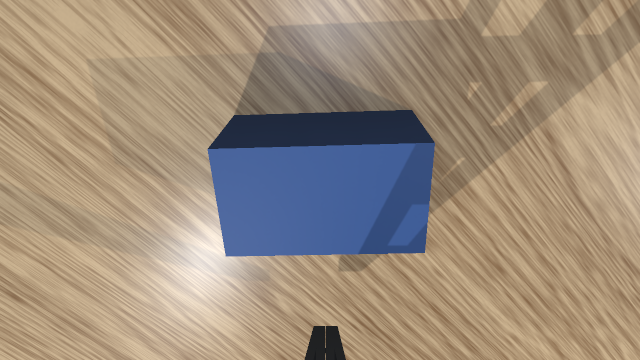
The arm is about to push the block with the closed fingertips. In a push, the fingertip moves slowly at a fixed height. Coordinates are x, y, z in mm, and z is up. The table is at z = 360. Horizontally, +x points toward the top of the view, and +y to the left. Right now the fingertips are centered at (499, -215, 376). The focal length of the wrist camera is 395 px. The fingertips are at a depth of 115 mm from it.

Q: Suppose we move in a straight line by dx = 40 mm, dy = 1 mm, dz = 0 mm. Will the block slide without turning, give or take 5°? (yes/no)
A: yes

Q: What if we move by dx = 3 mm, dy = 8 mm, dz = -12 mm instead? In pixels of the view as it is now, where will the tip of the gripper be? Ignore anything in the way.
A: (299, 293)
